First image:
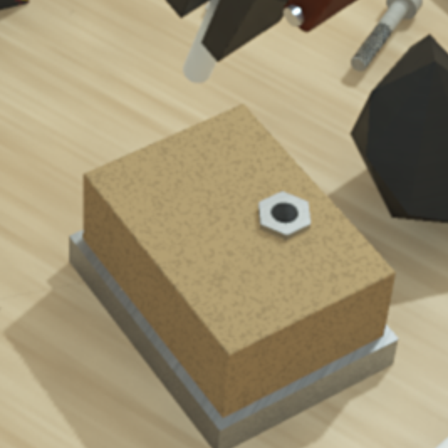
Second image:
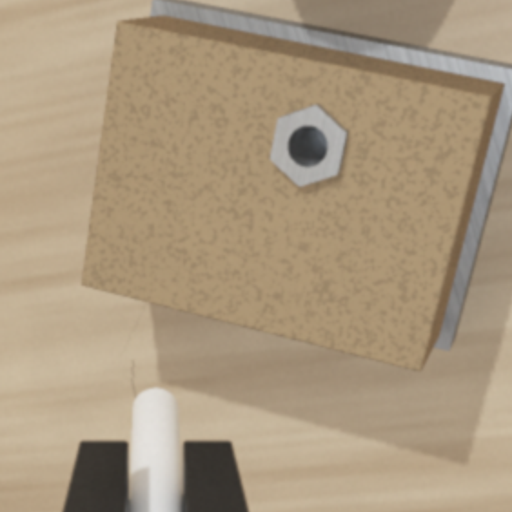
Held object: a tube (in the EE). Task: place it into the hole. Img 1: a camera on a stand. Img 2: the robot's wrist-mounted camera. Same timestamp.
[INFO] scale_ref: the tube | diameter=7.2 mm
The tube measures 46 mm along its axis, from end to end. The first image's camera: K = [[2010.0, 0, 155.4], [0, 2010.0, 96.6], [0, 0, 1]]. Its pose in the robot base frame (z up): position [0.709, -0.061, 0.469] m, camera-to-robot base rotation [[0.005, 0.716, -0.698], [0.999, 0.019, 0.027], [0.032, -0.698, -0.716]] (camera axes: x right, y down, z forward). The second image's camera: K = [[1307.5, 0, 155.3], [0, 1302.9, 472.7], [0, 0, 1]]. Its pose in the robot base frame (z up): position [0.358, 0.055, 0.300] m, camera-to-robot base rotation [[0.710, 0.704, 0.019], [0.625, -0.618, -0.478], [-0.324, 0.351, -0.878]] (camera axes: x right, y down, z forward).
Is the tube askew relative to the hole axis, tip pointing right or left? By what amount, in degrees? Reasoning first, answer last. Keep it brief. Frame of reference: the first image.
Tip at [197, 70]
10 mm back along its center line: [205, 52]
If it were straight, that would be at [198, 41]
The difference has a component of 7.2 px right
At about 4.07 px/mm, that's 7.2 / 4.07 = 1.8 mm
Its tail end leans asin(1.8 / 10) = 10° that way, so its tip points left
So: Left, 10°

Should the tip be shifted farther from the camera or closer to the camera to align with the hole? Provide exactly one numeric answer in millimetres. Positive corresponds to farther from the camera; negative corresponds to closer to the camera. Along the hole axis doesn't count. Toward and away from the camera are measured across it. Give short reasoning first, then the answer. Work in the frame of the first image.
The first image: tip at [197, 70], hole at [284, 212]
The second image: tip at [155, 409], hole at [307, 146]
Let g be the gap along the axis, d the offset away from the first image's camera, and s the offset to the right in the first image
s ≈ -26.5 mm
In the first image it looks 32.5 mm out along the axis: 0.66 g + 0.75 d + 0.03 s = 32.5
In the second image it looks 23.4 mm across the axis (down is positive): -0.98 d - 0.19 s = 23.4
Solving: g = 71.7 mm, d = -18.7 mm
So: +18.7

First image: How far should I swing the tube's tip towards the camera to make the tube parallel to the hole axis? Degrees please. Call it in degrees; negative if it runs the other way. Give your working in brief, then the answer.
If it were straight, the tube would be seen about 45° from end-on
It's seen about 29° from end-on
Its tail end leans 45 - 29 = 16° closer to the camera, so its tip points farther from the camera
So: +16

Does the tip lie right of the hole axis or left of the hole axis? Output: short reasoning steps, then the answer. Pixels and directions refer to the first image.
Tip at [197, 70], hole at [284, 212]
Gap along the axis ≈ 71.7 mm
Pushed straight in, it lands at [184, 254]
Its miss has a component of 95.5 px left
Scale that way ≈ 3.6 px/mm
Offset = 95.5 / 3.6 = 26.5 mm
So: Left
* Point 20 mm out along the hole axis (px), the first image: [290, 164]
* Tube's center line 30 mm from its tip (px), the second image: [155, 498]
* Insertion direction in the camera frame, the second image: [0.32, -0.35, 0.88]
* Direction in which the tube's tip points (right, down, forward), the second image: [0.00, -0.45, 0.89]
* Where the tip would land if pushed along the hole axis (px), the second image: [268, 302]
